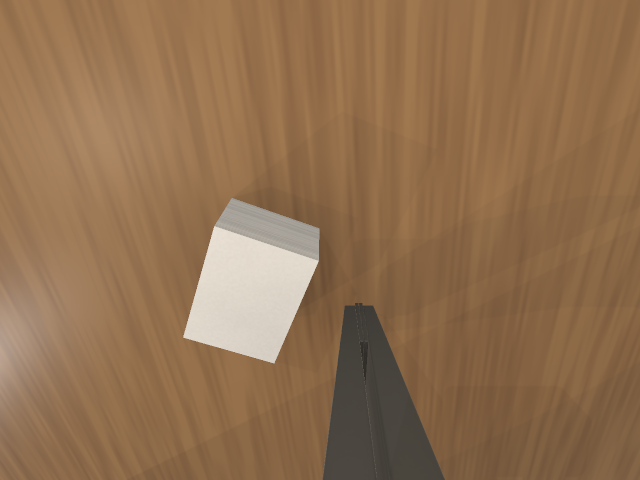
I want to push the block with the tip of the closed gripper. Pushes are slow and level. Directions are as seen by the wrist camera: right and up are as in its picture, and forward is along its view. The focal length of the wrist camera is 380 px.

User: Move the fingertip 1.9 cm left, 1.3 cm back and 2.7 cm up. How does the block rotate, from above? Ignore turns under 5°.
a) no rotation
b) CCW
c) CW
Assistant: b
